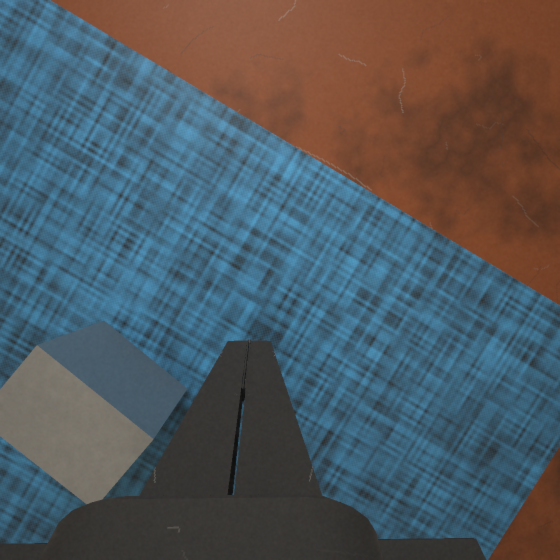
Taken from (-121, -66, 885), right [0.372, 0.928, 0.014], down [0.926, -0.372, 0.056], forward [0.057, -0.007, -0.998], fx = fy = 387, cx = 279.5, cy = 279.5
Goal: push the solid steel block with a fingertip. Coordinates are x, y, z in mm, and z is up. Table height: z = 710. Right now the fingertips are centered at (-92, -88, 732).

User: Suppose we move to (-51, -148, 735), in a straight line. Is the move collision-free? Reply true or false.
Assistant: true
